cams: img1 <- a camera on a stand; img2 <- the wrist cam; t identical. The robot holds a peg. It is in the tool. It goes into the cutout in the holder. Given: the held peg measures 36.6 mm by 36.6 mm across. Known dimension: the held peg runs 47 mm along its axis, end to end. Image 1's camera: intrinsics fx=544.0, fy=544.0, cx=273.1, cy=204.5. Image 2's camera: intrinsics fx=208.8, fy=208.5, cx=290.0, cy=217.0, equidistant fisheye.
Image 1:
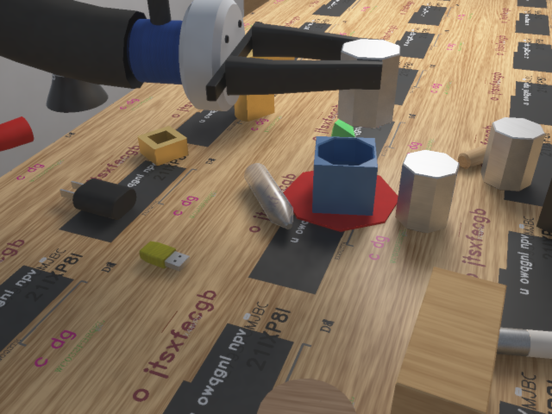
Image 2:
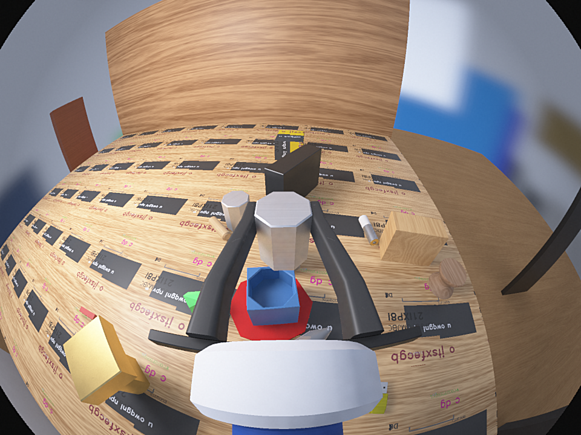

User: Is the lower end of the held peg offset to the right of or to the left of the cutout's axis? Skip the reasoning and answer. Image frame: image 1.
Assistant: right
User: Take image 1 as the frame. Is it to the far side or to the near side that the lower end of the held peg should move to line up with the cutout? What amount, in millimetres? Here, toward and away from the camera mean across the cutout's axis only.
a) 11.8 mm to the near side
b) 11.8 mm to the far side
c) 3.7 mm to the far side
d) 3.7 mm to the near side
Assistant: b
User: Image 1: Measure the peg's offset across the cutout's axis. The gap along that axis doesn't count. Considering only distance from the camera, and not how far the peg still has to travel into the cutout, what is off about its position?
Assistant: It is too close to the camera
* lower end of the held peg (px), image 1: (365, 116)
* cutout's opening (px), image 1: (345, 150)
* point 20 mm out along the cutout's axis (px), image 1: (347, 126)
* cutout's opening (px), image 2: (271, 286)
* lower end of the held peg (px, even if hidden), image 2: (283, 252)
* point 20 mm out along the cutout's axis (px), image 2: (270, 274)
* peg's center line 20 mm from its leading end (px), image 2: (283, 235)
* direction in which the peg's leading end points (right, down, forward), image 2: [-0.02, 0.75, 0.66]
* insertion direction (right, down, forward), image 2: [-0.02, 0.75, 0.66]
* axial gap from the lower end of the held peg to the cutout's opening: 34.0 mm
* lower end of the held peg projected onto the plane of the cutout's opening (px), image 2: (284, 274)
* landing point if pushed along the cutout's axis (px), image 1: (361, 159)
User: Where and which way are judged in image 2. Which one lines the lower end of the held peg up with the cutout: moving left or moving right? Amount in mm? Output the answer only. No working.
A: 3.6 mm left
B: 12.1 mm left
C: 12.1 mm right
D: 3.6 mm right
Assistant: B
